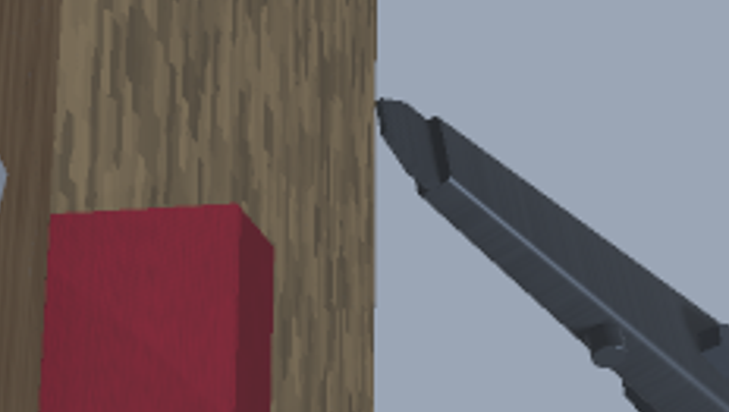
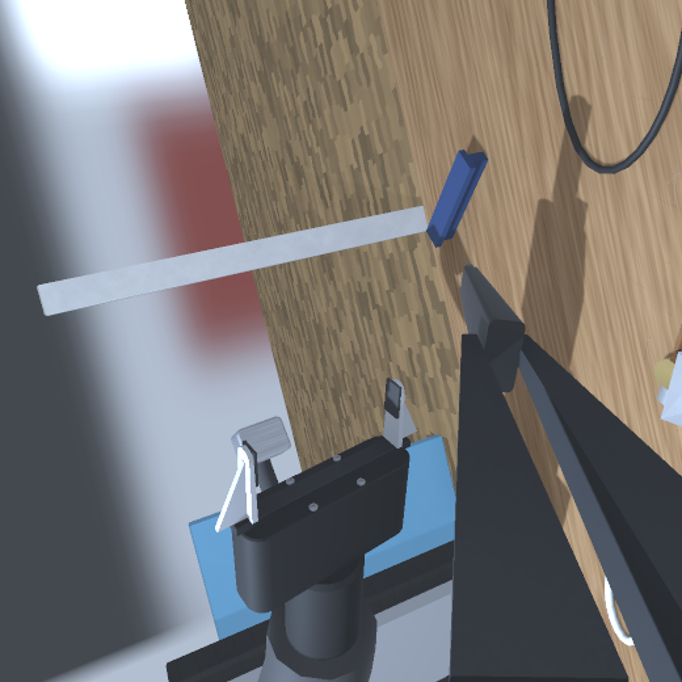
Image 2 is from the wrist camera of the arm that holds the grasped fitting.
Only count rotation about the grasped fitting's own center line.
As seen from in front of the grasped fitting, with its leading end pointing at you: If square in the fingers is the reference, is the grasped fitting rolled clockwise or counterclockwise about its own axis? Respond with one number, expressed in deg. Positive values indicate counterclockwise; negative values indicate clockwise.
7
